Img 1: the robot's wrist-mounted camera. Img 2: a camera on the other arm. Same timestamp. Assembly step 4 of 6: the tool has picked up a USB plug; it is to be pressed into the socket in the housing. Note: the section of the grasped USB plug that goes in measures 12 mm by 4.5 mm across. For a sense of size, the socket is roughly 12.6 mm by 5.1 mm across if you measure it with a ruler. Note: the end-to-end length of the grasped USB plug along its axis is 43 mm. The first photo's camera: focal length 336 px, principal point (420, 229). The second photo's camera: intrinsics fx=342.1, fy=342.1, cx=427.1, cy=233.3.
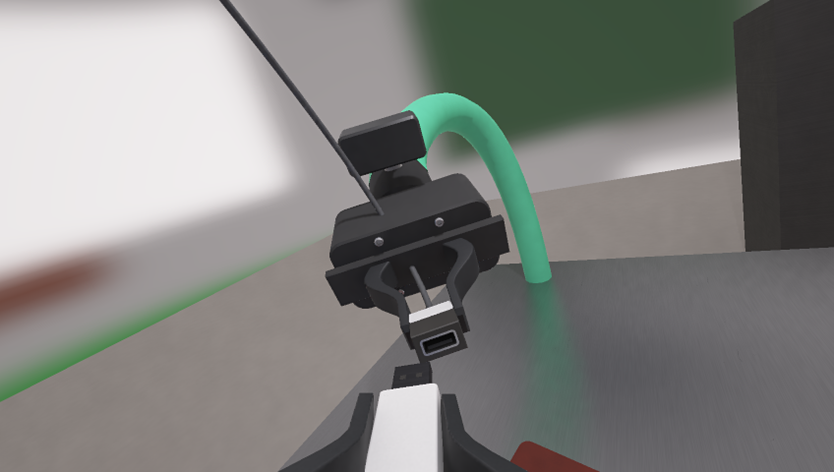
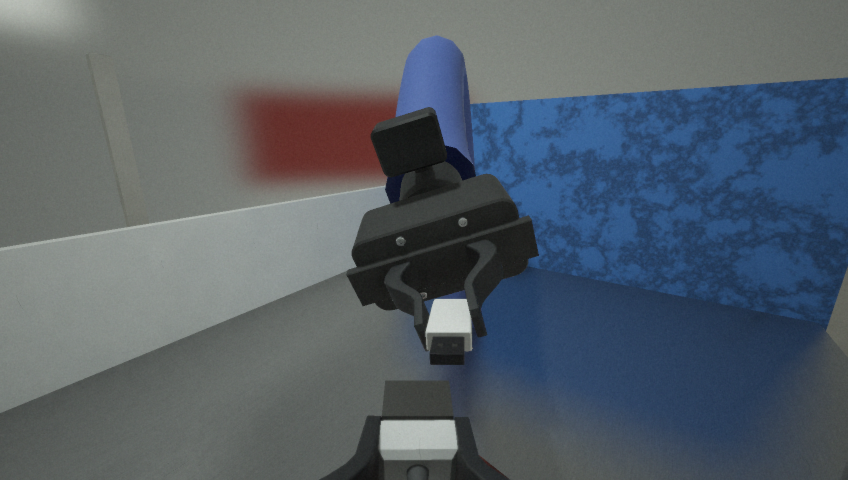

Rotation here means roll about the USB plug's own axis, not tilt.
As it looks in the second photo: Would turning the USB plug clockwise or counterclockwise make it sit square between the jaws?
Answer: Counterclockwise

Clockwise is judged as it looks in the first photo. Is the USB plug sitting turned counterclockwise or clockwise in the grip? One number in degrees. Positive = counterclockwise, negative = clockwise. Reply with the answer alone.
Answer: 14

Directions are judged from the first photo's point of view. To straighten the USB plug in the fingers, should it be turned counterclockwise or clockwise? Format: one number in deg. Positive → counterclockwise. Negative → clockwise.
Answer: -14
